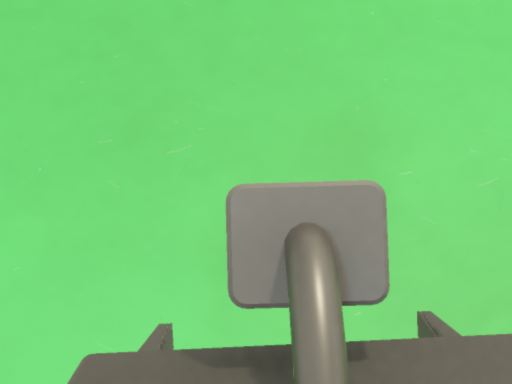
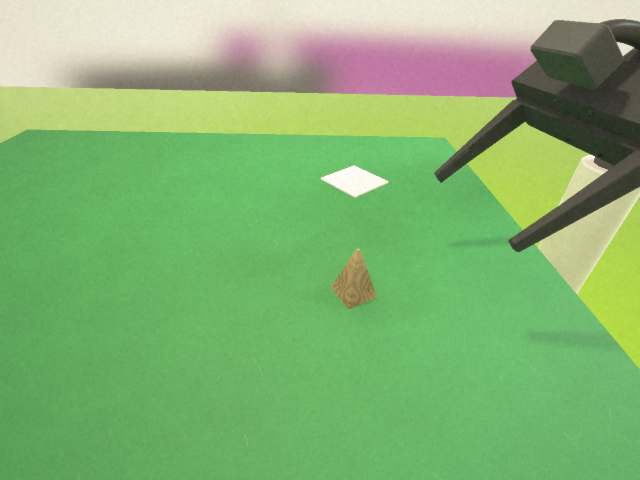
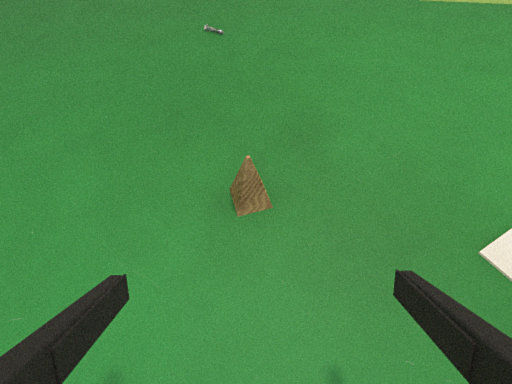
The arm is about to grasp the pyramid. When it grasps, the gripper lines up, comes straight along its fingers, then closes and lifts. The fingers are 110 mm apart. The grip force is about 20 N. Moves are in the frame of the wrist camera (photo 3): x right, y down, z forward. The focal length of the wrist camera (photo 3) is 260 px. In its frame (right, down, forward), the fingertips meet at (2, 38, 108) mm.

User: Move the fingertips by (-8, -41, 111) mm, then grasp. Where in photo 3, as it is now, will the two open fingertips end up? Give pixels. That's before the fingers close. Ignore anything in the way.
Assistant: (183, 190) and (314, 187)

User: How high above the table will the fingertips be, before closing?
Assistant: 15 mm

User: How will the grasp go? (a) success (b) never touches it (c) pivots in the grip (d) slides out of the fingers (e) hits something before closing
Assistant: a
